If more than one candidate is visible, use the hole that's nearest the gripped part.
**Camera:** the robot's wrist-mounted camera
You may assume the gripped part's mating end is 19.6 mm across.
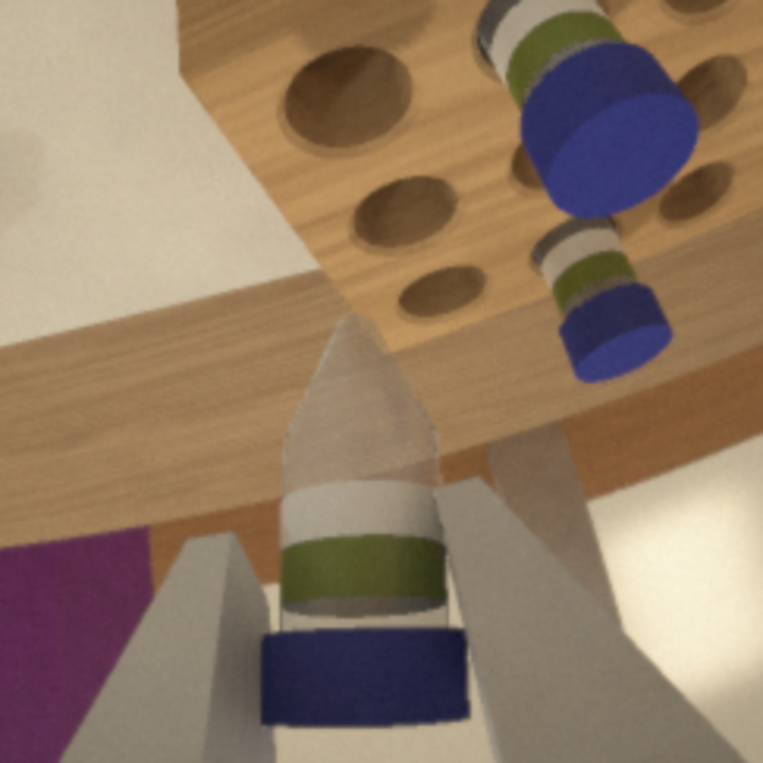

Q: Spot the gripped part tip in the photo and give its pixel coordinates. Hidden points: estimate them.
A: (356, 323)
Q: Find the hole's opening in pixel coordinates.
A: (351, 105)
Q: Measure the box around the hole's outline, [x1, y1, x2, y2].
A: [285, 51, 415, 153]
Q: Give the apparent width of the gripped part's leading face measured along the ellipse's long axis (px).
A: 35
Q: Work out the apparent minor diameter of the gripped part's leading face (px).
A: 18
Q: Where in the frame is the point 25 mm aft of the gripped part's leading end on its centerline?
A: (362, 496)
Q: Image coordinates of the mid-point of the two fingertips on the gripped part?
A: (345, 549)
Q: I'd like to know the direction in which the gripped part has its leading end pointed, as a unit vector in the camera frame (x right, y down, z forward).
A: [0.02, -0.79, 0.61]
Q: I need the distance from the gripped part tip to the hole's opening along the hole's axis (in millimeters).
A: 35
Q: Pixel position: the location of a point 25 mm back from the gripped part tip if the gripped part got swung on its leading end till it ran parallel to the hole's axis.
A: (395, 492)
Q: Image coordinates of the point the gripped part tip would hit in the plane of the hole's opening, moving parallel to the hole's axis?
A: (314, 149)
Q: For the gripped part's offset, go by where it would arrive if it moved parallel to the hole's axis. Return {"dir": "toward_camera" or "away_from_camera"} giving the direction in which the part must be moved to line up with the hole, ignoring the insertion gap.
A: {"dir": "toward_camera"}
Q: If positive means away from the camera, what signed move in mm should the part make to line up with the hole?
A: -8 mm
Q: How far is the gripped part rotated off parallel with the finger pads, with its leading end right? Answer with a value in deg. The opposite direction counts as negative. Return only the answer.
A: 9
